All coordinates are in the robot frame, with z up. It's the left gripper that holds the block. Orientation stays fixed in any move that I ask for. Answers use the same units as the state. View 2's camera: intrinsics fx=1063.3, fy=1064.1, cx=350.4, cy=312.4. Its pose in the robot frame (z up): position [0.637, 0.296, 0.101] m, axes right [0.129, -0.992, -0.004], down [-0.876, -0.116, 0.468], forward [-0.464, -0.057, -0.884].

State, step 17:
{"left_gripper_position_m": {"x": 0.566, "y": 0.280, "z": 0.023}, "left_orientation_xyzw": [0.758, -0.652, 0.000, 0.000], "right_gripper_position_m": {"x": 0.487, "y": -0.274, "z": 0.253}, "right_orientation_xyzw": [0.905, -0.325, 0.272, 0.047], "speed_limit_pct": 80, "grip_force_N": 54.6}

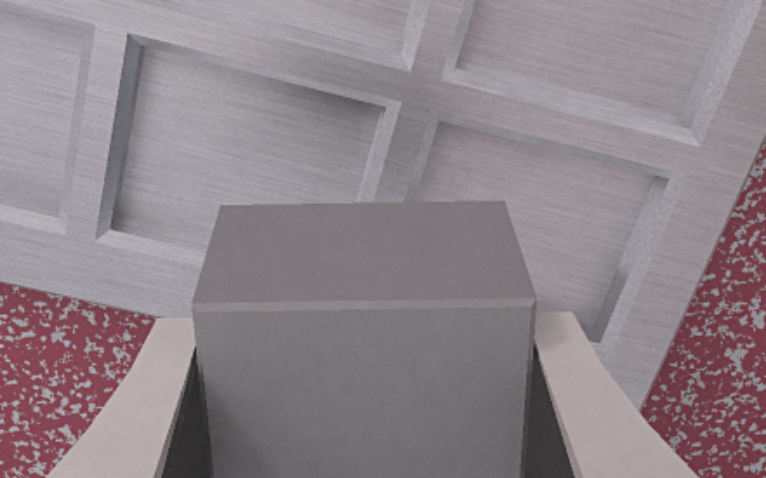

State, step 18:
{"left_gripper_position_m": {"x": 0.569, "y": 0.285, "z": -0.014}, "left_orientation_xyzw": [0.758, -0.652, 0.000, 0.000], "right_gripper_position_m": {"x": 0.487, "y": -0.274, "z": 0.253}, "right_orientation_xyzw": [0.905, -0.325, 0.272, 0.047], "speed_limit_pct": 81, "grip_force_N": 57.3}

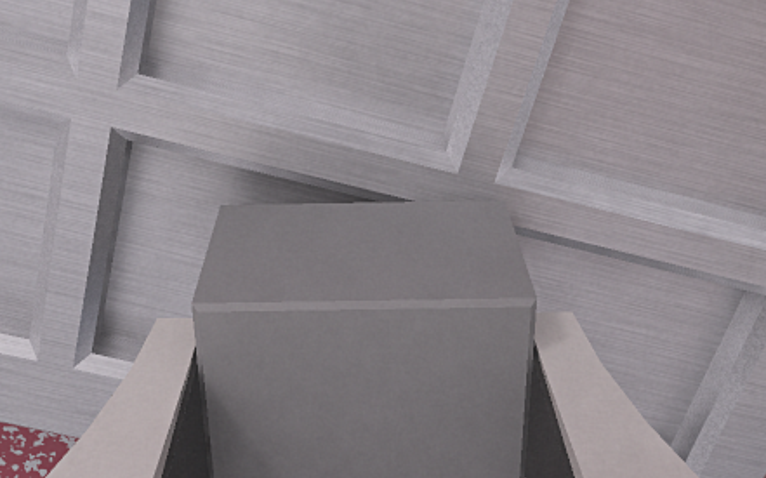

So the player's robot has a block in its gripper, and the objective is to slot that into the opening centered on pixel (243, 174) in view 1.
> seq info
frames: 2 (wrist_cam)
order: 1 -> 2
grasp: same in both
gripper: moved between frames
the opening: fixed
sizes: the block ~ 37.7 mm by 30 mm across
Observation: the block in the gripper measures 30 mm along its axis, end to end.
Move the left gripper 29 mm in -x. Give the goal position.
{"x": 0.540, "y": 0.285, "z": -0.014}
